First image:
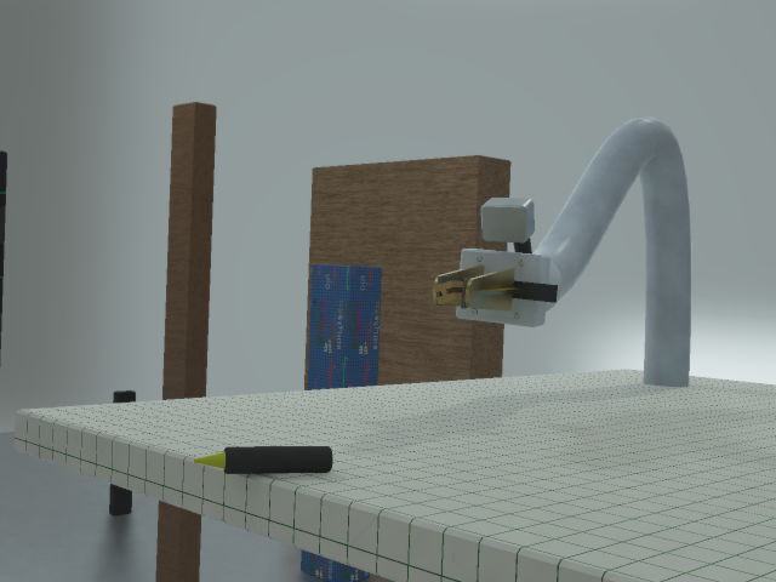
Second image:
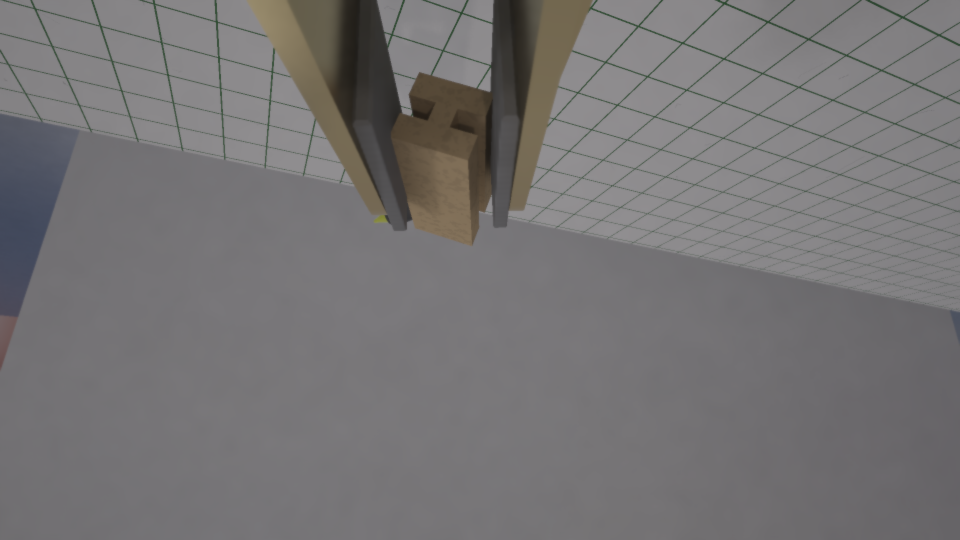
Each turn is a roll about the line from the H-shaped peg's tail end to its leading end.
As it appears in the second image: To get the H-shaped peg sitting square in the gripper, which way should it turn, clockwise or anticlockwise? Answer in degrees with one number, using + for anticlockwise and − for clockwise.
+21
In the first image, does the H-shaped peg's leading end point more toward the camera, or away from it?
toward
